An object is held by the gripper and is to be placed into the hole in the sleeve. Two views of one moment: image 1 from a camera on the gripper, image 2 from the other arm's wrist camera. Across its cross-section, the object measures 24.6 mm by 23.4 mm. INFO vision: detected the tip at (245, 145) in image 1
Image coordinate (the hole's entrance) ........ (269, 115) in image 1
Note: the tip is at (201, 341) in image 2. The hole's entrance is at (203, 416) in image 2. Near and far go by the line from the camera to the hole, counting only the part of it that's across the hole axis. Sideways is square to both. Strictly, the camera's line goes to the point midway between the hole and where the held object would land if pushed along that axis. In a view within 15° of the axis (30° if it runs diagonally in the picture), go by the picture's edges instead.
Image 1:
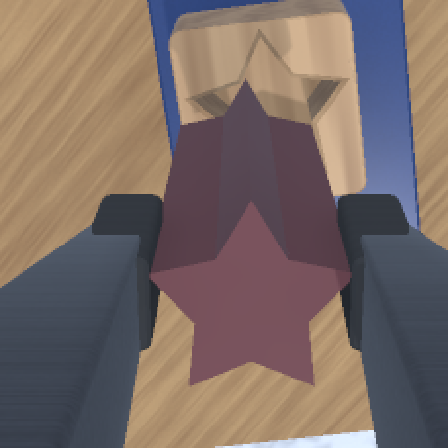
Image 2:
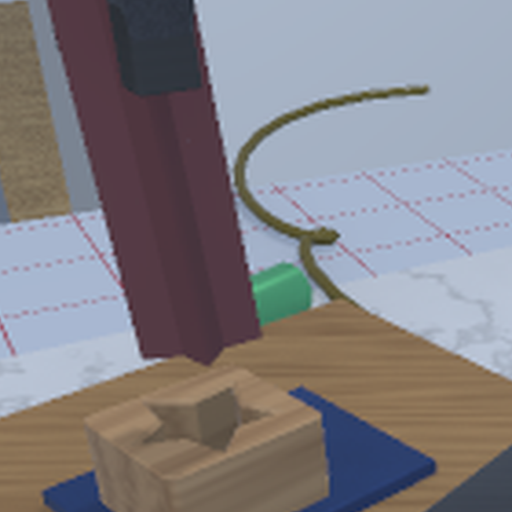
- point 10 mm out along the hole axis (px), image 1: (270, 128)
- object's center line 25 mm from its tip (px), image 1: (247, 180)
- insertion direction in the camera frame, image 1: [0.00, -0.35, 0.94]
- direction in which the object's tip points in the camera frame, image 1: [-0.01, -0.30, 0.95]
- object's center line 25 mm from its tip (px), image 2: (176, 234)
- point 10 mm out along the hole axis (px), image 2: (197, 378)
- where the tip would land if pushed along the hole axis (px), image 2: (215, 424)
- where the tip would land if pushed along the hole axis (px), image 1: (246, 116)
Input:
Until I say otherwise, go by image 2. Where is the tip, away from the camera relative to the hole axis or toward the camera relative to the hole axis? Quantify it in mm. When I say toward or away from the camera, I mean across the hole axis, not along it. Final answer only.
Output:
4.5 mm toward
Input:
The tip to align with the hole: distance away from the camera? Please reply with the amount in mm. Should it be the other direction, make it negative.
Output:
4.5
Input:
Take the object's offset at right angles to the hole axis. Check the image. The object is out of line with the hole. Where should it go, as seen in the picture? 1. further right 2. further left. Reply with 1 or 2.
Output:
2
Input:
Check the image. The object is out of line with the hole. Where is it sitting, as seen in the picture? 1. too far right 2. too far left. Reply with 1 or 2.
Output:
1
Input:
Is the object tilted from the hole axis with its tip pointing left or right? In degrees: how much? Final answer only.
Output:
3.2° right
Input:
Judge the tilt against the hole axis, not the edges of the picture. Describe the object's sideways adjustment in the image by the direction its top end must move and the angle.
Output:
Right, 3.2°
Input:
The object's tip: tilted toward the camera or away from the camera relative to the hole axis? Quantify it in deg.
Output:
0.4° away
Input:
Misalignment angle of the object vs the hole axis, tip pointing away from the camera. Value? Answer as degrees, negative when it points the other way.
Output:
0.4
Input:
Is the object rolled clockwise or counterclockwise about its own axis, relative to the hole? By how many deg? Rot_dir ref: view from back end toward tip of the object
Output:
7.2° clockwise
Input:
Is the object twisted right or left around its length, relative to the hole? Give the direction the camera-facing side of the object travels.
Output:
left
